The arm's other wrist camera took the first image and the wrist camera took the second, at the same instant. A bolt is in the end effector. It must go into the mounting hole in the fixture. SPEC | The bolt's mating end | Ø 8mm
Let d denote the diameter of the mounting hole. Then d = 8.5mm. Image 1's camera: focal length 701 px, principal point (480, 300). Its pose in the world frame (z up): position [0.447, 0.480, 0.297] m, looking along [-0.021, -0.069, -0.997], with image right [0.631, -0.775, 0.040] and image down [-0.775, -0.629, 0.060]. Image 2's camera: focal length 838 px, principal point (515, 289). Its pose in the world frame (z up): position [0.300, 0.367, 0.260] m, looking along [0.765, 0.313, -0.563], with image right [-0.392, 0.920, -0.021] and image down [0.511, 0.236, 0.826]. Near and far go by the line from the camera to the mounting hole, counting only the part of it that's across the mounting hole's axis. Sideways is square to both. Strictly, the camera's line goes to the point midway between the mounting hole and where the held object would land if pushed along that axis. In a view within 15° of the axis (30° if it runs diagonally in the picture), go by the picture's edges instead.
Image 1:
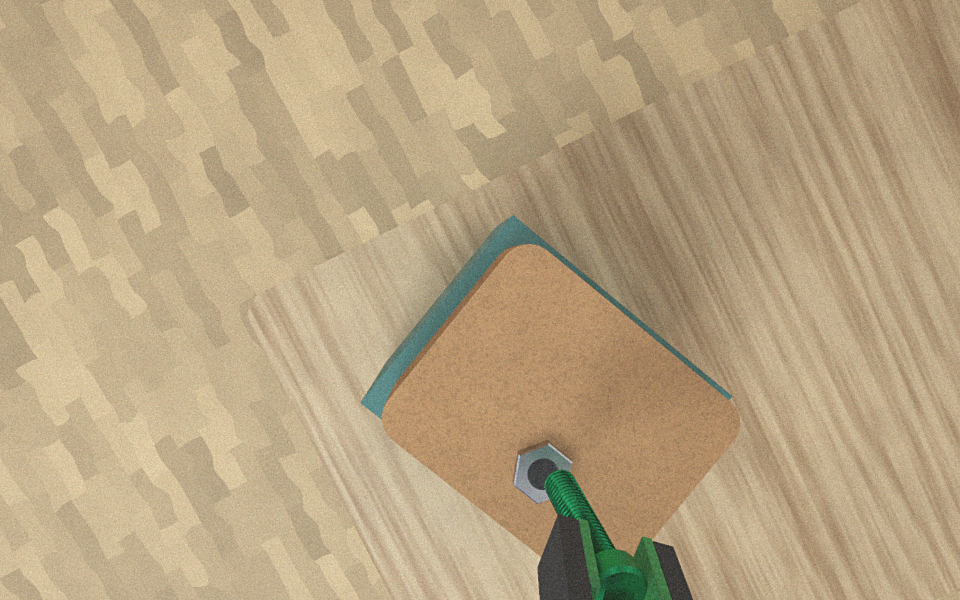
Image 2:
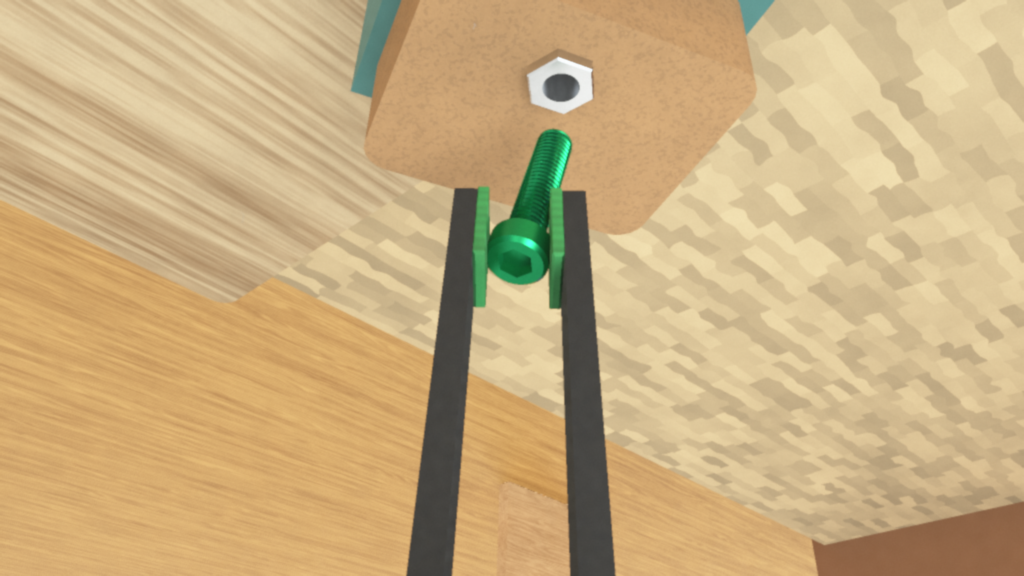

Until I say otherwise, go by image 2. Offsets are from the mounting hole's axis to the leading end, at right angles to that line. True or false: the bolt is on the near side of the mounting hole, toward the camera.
False

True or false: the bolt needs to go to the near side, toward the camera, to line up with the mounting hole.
True

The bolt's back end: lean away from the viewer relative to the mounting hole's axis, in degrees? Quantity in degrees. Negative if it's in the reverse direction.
-12

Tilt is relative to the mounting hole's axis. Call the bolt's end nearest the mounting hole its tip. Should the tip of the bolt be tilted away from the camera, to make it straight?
No

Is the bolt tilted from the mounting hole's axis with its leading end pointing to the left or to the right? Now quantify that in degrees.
right, 11 degrees

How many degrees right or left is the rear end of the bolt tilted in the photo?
11° left.

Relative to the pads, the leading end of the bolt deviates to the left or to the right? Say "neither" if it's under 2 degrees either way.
right
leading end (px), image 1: (559, 483)
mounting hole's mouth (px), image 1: (543, 474)
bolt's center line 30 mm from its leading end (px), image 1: (601, 562)
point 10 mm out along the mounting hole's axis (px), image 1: (548, 486)
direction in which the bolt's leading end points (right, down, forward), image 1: [-0.18, -0.29, 0.94]
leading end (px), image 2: (555, 143)
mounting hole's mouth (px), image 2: (561, 88)
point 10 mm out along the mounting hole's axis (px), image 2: (561, 119)
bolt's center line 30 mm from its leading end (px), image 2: (526, 230)
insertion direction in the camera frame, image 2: [0.02, -0.83, 0.56]
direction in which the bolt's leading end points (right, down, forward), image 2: [0.22, -0.68, 0.70]
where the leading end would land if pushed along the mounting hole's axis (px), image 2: (554, 97)
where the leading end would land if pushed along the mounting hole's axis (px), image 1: (551, 465)

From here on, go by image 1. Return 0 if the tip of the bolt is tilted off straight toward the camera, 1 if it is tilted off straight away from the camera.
0

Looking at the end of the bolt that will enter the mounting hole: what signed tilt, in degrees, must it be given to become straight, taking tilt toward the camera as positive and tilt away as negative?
-16°
